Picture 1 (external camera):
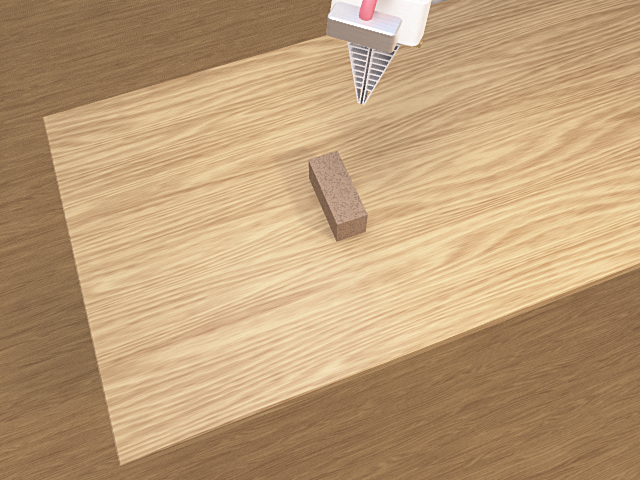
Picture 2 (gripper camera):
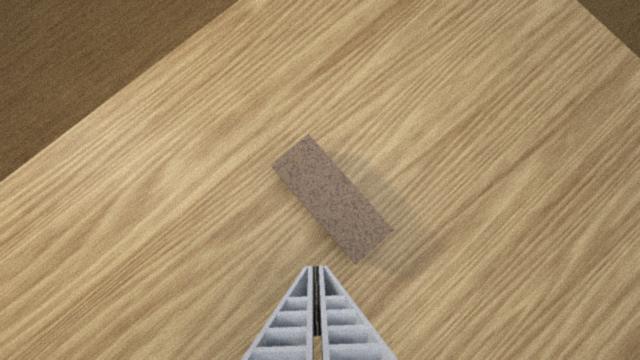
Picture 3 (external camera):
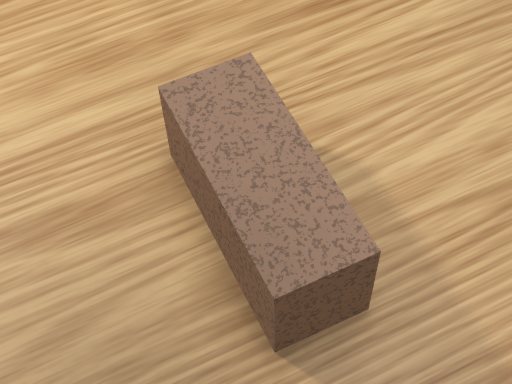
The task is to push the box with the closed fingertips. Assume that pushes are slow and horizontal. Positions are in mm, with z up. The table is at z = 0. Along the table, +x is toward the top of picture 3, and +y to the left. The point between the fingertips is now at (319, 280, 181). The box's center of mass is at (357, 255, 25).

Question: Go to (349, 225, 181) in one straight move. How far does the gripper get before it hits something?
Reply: All the way
